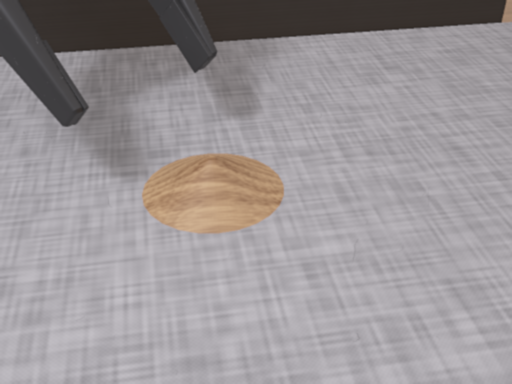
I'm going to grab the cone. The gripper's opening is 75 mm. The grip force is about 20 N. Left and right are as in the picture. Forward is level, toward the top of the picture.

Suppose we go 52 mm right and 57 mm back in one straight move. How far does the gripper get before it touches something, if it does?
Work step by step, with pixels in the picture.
Path of the gripper's tip: (147, 88) to (253, 148)
Height above the table: 42 mm to 42 mm
Nothing is in the way.
Answer: All the way
